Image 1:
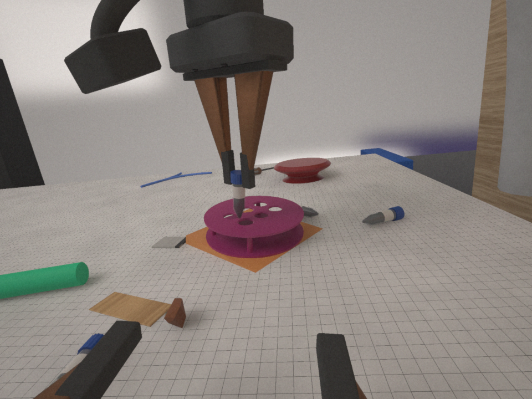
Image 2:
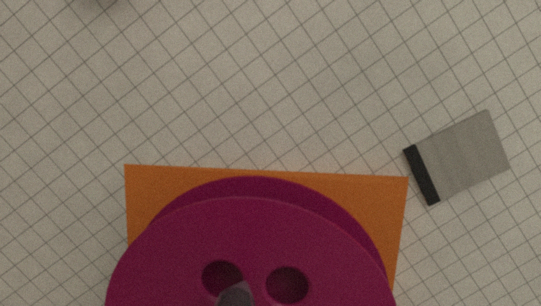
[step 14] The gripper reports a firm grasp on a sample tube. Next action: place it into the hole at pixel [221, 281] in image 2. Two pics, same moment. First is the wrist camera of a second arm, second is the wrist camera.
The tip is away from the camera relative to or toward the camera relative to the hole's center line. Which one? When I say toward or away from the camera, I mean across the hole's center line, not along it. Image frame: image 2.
toward

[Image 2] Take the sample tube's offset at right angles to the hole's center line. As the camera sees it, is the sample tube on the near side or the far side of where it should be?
the near side
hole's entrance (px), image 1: (245, 221)
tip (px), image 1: (239, 218)
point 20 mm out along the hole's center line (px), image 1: (244, 201)
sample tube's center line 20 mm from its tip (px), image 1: (239, 198)
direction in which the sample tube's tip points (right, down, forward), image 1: [-0.02, 0.92, 0.39]
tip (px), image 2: (244, 284)
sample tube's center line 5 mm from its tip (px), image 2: (240, 293)
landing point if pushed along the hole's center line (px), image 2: (245, 281)
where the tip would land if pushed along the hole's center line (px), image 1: (239, 219)
